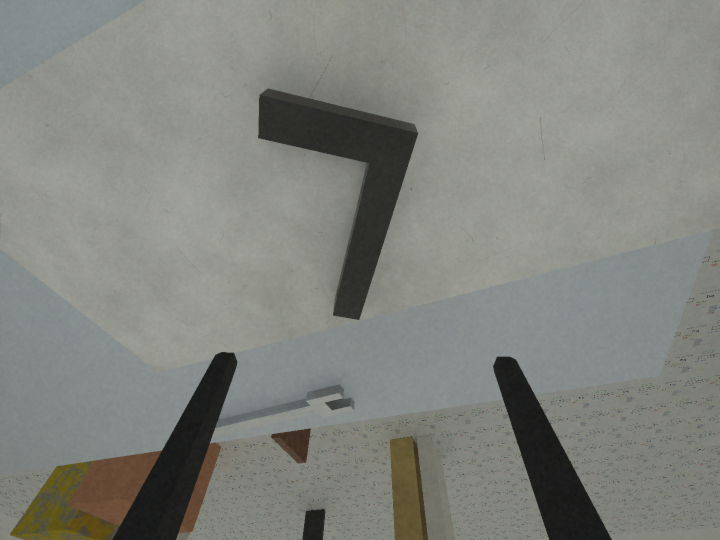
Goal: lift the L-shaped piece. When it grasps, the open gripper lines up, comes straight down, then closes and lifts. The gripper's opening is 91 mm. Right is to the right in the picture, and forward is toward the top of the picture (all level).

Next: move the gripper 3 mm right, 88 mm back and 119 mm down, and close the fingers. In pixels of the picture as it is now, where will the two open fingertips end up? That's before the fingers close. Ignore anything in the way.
(311, 303) and (425, 304)

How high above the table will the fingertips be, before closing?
7 mm

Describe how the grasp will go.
It's held firmly, and lifts cleanly.
